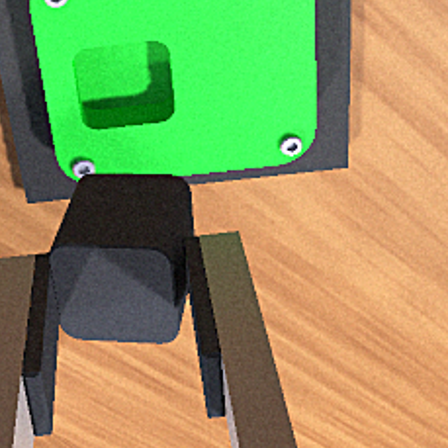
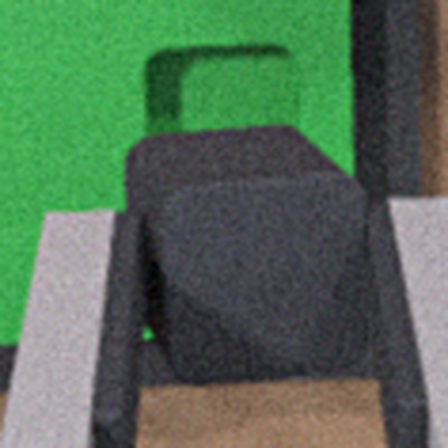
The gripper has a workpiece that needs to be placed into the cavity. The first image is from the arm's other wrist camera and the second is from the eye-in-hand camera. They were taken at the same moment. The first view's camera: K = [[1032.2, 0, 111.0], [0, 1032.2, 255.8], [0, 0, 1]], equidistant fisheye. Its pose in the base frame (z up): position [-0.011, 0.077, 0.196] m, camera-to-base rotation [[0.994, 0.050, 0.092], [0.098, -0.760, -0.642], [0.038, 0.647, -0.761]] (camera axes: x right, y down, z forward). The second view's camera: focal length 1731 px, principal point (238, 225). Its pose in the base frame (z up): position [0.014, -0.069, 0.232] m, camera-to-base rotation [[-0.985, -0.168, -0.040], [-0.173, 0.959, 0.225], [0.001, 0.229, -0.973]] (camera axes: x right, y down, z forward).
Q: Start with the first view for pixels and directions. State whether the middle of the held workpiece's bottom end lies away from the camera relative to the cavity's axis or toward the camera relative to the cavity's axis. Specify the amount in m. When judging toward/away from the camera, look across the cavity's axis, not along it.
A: Toward, 0.002 m
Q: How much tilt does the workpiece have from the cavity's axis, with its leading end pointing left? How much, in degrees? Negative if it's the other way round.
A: -13
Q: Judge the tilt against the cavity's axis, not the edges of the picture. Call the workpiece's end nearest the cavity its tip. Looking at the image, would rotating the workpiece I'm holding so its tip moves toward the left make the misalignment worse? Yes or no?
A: No
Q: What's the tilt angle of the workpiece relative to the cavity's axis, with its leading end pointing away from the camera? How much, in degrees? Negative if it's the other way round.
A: +4
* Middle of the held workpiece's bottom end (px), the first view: (137, 220)
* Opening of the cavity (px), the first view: (124, 86)
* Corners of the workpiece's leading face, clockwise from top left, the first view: (74, 171), (190, 173), (197, 267), (88, 264)
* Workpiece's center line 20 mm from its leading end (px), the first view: (114, 295)
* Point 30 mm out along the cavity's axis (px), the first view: (132, 171)
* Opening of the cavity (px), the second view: (222, 122)
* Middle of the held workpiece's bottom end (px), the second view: (219, 219)
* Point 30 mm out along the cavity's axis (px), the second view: (220, 169)
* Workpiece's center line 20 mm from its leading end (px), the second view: (267, 281)
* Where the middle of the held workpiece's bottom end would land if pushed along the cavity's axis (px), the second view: (222, 137)
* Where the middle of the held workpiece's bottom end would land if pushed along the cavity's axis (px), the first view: (124, 78)
